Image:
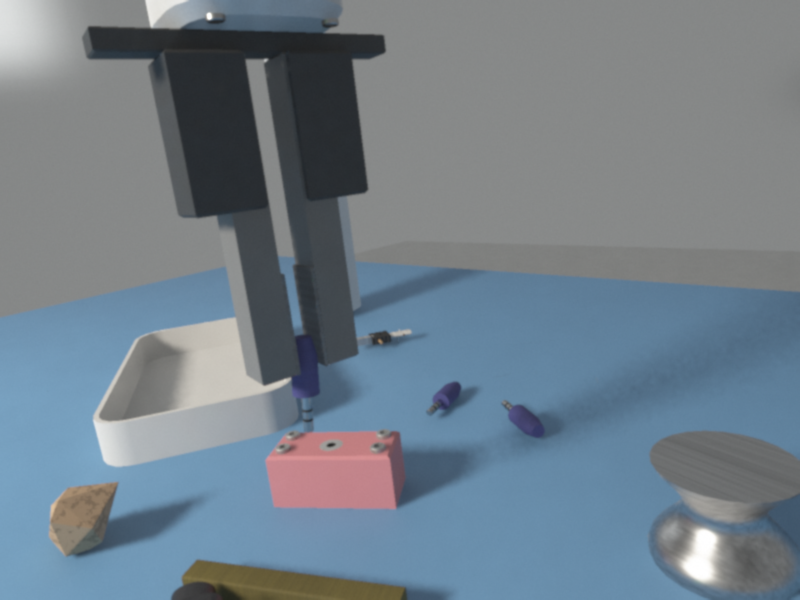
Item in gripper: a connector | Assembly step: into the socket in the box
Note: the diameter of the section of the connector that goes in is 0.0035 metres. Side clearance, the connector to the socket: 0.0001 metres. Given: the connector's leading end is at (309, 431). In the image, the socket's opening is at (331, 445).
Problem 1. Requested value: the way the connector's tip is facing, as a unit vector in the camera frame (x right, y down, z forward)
[0.04, 0.98, 0.19]

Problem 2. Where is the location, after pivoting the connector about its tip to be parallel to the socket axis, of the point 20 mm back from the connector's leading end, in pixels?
(300, 378)

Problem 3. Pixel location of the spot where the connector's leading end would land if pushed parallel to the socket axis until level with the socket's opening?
(316, 475)

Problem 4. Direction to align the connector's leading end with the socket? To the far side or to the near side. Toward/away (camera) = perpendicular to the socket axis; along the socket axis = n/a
Far side

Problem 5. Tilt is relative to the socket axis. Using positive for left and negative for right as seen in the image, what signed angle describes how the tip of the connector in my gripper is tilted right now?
4.6°
